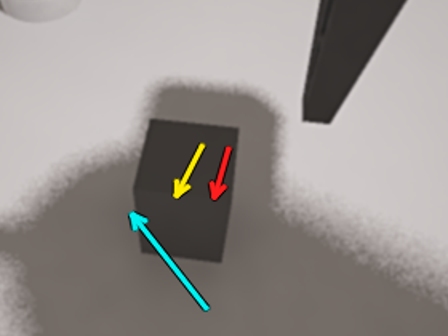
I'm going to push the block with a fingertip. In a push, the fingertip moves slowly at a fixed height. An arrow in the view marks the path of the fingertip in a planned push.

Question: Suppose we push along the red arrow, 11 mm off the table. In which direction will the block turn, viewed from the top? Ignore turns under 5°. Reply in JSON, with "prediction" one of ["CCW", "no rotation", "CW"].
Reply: {"prediction": "CW"}
